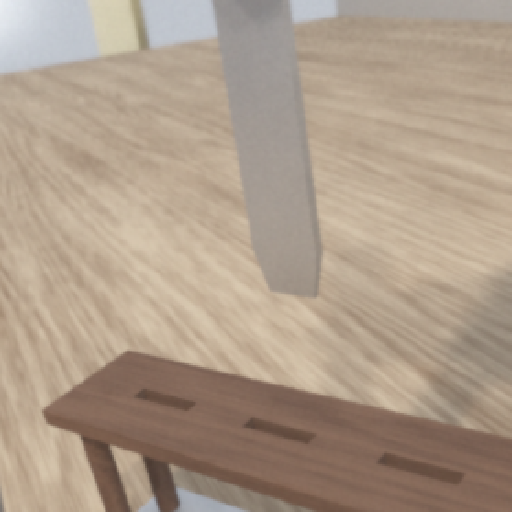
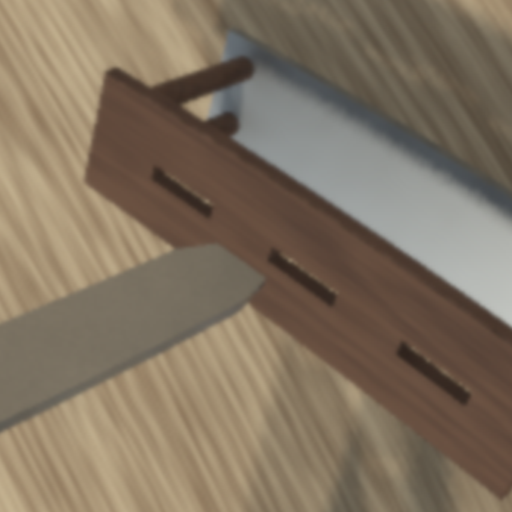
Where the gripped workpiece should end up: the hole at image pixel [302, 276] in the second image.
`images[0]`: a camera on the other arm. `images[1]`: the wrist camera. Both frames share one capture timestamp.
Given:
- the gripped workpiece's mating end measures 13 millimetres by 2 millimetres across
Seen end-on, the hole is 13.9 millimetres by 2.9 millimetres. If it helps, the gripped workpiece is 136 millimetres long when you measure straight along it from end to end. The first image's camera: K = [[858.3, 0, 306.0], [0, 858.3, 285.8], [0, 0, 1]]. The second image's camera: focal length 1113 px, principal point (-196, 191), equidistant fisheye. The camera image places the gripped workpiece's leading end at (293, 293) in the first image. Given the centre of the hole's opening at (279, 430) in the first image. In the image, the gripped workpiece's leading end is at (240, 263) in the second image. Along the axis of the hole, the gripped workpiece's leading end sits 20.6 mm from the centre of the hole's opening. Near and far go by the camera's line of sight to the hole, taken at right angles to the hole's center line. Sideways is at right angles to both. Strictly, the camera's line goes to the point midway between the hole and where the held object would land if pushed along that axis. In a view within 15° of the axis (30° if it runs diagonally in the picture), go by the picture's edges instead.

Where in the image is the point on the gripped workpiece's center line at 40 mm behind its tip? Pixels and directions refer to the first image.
(257, 53)
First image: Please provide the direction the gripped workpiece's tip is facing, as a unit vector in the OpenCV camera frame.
[0.13, 0.91, 0.39]
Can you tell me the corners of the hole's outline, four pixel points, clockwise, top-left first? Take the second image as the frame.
(272, 246), (337, 293), (332, 307), (267, 260)
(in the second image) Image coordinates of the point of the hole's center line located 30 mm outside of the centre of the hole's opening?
(181, 346)
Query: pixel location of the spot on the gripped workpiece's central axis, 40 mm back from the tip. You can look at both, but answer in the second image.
(38, 358)
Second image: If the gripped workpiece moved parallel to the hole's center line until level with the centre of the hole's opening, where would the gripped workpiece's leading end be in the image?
(320, 219)
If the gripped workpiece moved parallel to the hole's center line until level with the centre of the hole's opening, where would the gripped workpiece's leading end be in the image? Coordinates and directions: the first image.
(313, 395)
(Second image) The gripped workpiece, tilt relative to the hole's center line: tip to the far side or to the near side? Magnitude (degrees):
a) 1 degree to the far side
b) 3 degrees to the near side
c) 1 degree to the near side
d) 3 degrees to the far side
d
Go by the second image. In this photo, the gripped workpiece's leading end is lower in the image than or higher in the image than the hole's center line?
higher
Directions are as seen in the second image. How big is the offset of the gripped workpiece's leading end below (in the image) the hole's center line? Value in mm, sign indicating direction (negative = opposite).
-6.3
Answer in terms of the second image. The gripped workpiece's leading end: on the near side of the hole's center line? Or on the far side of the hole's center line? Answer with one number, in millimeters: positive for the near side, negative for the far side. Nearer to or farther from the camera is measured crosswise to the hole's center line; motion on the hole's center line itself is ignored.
9.0
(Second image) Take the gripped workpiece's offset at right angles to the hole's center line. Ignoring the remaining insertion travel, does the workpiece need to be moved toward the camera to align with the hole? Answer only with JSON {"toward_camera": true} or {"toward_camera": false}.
{"toward_camera": false}
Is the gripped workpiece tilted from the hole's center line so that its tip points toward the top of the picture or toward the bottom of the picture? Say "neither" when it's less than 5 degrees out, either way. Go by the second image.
neither
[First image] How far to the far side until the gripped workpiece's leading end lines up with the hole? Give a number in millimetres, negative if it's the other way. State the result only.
-8.4
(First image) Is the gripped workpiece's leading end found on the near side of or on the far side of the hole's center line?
far side
